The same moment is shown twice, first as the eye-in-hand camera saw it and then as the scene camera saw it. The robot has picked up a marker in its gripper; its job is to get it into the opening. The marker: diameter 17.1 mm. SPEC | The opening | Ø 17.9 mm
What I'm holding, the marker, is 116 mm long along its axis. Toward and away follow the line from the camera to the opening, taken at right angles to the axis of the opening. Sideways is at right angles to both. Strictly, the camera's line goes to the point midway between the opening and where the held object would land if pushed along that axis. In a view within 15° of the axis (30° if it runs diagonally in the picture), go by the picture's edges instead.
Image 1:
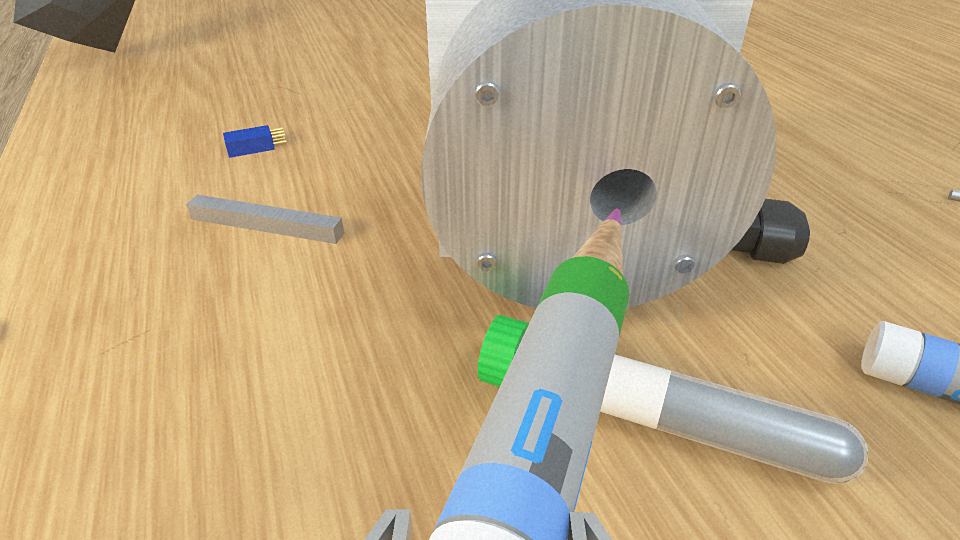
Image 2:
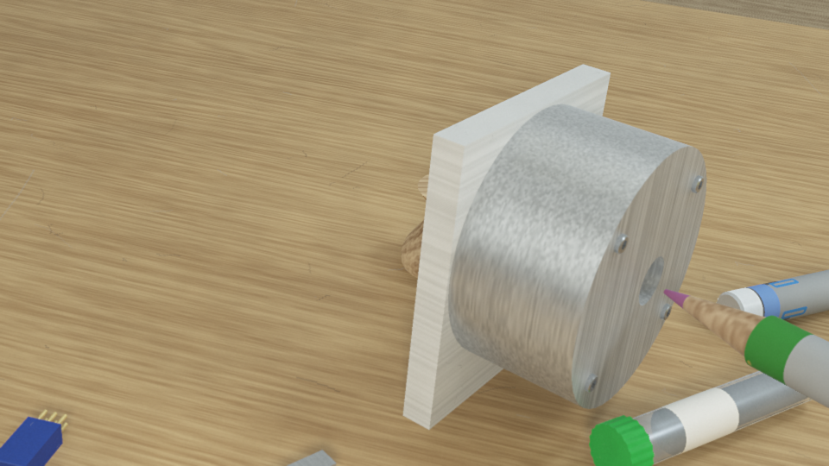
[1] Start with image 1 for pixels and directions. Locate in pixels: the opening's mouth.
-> (623, 198)

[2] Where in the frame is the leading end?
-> (617, 211)

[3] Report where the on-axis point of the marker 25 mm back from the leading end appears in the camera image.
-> (600, 258)

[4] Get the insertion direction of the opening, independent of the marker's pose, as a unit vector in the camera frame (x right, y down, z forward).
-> [0.02, -0.62, 0.78]

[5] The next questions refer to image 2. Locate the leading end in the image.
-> (665, 291)

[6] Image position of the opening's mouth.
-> (651, 280)

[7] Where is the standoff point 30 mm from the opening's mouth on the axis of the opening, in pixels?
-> (736, 315)

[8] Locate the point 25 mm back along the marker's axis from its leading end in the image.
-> (725, 322)

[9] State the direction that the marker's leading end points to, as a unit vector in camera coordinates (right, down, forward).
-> [-0.58, -0.35, 0.74]

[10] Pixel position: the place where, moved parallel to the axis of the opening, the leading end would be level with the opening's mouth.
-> (648, 284)

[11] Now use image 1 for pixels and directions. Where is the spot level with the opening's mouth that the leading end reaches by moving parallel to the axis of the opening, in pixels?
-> (613, 198)

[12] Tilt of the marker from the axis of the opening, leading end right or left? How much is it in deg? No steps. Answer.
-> 15° right

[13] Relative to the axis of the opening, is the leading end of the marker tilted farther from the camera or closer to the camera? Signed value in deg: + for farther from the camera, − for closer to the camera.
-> 12

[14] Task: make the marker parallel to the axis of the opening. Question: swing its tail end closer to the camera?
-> no

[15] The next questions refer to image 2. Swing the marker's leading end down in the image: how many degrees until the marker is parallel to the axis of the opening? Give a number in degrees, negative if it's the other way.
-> 4

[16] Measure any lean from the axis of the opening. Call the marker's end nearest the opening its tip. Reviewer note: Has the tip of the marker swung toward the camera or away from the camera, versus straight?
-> The tip has swung 19° away from the camera.

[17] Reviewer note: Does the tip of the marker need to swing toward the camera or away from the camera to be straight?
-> The tip needs to swing 19° toward the camera.
